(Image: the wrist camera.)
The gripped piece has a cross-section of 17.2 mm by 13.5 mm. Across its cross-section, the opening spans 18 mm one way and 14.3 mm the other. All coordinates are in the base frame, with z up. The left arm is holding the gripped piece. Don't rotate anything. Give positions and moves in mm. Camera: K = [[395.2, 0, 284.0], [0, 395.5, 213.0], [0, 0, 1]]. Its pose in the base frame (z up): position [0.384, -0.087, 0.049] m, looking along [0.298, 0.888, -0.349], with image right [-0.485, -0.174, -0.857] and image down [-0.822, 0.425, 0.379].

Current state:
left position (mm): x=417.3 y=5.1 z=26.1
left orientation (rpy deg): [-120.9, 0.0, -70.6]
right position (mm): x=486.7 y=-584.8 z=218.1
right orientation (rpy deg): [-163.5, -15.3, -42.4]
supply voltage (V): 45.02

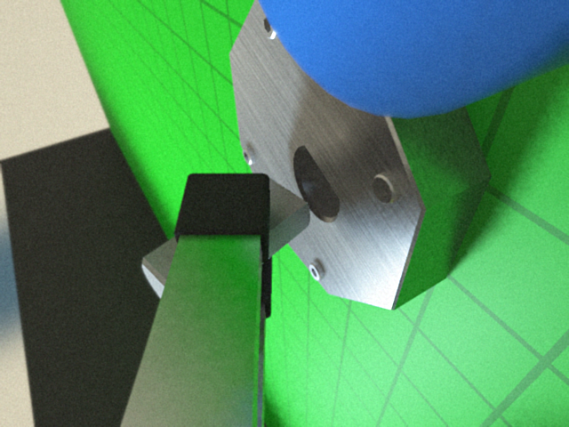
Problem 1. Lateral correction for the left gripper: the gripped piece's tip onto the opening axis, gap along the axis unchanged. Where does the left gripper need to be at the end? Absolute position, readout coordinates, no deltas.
x=414.8 y=-4.3 z=26.1
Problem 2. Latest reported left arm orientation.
[-120.9, 0.0, -70.6]
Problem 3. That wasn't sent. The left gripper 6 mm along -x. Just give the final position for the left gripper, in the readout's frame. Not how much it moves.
x=411.3 y=5.1 z=26.1
